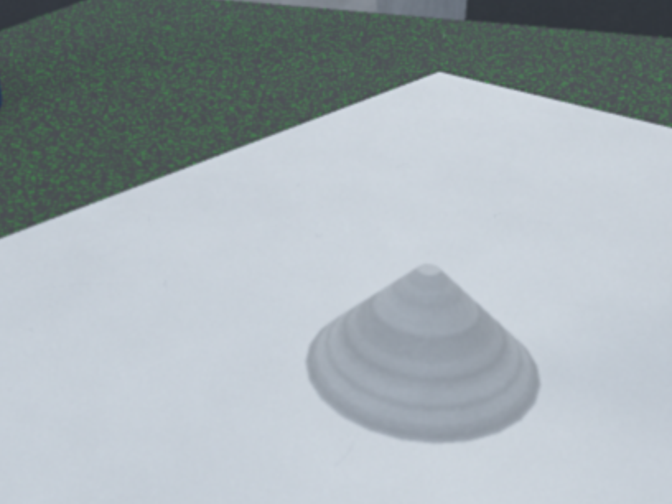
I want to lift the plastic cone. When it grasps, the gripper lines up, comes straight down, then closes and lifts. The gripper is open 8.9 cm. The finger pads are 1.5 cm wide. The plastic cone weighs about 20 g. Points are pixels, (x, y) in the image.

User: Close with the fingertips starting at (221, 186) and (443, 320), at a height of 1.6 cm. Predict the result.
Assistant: A finger hits the plastic cone on the way in.
